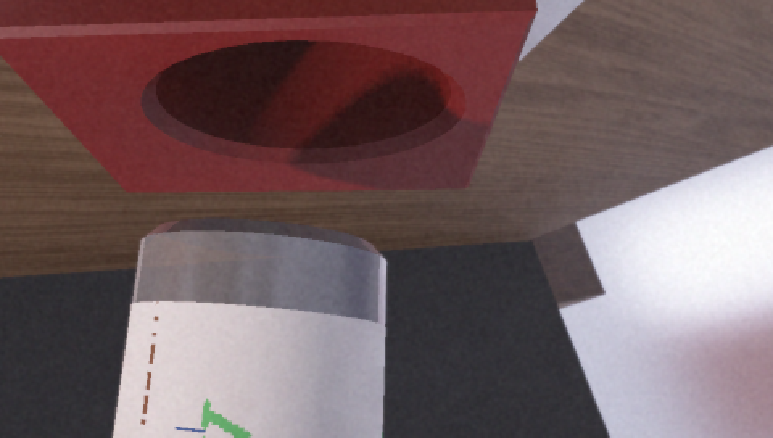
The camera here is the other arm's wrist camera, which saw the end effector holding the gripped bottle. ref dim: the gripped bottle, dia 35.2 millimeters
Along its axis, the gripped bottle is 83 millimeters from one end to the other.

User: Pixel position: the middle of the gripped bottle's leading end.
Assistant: (264, 240)
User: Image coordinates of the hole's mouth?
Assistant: (302, 112)
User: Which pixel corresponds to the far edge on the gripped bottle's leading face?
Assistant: (266, 255)
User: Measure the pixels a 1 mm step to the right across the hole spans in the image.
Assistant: 6.8
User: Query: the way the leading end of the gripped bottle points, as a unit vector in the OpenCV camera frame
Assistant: [0.08, -0.92, 0.38]
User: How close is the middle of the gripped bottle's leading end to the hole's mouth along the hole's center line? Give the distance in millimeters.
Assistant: 17.4 mm
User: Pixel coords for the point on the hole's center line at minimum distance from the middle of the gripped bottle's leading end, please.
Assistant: (301, 230)
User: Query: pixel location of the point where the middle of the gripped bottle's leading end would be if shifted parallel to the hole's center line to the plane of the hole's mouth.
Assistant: (267, 127)
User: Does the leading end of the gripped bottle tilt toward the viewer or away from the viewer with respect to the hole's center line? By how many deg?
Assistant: 3.9° toward
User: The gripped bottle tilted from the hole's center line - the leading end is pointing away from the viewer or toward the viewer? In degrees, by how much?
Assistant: 3.9° toward
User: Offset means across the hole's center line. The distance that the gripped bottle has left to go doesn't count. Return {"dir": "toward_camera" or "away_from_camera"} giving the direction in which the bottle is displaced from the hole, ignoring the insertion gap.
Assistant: {"dir": "away_from_camera"}
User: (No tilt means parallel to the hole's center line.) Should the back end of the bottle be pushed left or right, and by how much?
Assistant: Right, 3.5°
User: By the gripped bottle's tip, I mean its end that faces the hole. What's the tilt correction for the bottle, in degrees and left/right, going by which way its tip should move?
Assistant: 3.5° left
